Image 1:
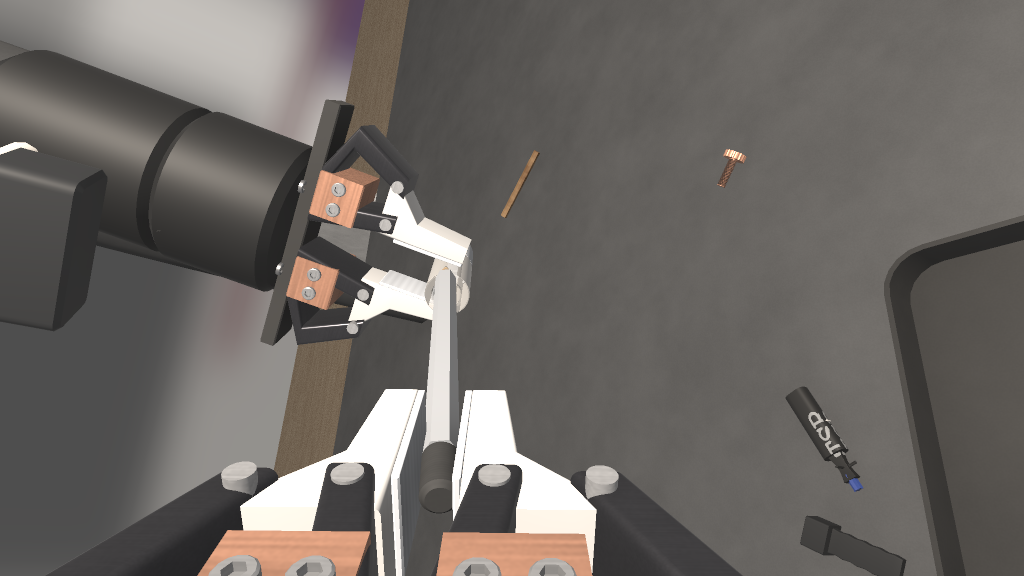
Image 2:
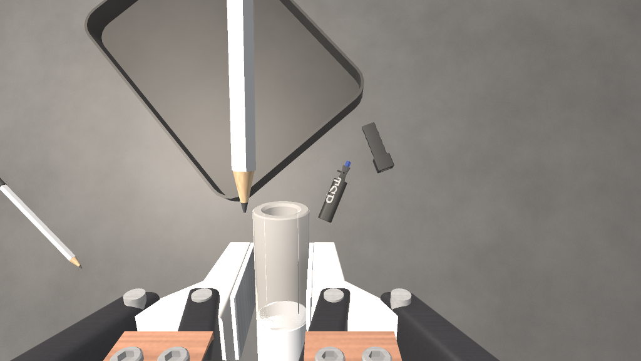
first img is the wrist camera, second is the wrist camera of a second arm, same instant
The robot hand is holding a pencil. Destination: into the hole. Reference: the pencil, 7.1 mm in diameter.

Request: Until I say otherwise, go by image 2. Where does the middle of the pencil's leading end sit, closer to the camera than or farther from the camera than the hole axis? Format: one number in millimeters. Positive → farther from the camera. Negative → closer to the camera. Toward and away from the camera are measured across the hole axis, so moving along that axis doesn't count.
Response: -2.2

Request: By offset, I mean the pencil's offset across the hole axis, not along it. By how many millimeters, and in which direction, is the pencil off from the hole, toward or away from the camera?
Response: 2.2 mm toward the camera

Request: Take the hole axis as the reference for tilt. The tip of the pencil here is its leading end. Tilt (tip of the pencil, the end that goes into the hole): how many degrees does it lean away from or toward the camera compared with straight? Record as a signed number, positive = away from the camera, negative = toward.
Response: -4°

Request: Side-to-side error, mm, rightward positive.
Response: -10.5 mm
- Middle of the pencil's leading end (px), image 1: (445, 267)
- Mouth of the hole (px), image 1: (447, 294)
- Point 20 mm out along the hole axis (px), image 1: (443, 313)
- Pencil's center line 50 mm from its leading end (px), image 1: (444, 320)
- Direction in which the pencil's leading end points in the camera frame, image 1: [-0.10, -0.34, 0.94]
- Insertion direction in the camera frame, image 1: [-0.04, -0.31, 0.95]
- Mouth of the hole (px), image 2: (281, 209)
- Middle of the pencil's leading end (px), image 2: (244, 212)
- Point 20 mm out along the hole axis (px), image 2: (280, 141)
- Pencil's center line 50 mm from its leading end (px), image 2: (240, 26)
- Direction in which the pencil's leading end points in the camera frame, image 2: [-0.02, 0.98, 0.18]
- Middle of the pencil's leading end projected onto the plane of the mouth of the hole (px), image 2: (244, 213)
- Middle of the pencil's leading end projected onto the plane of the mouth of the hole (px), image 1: (446, 267)

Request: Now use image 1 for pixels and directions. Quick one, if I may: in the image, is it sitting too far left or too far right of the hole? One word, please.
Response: left

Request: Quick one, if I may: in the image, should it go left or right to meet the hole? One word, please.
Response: right
